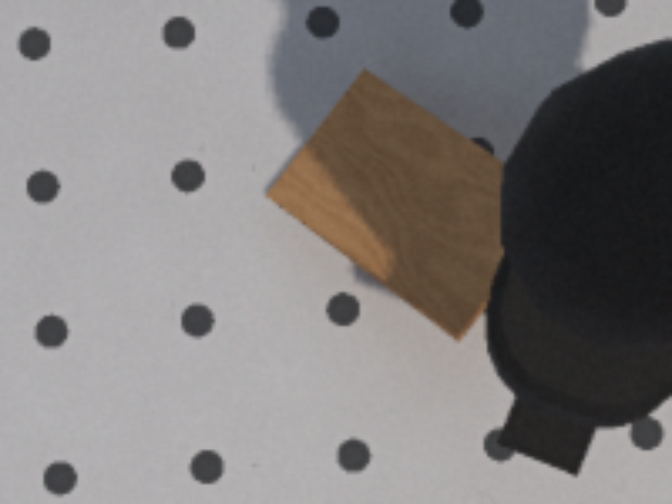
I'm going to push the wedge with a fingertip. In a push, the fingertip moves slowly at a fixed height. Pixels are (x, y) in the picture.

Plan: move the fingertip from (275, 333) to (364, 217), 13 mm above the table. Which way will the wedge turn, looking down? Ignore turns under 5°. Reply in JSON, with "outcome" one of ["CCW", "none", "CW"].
{"outcome": "CW"}
